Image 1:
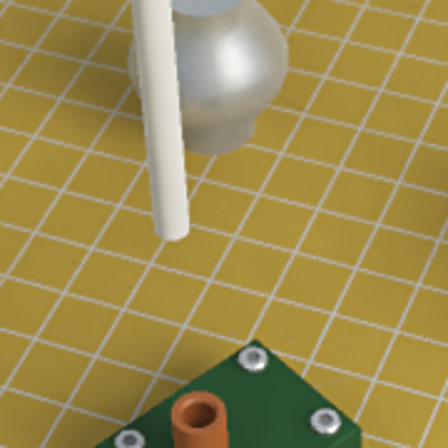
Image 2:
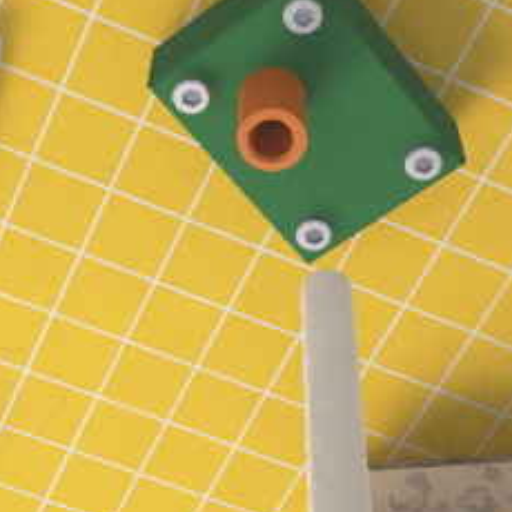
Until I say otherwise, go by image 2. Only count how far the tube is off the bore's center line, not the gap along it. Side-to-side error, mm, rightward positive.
7.2 mm
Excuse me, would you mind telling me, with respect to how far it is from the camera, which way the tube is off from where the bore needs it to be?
Too near the camera
